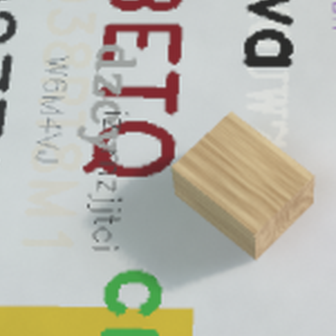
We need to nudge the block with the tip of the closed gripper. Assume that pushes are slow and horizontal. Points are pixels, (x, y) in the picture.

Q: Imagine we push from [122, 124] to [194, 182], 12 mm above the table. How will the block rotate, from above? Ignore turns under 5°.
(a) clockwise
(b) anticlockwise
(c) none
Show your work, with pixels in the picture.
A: In the picture, it goes mostly right.
The center of mass is at [243, 185].
The push's line passes below the center of mass.
Pushing right, below the center of mass, turns it counterclockwise.
Answer: b
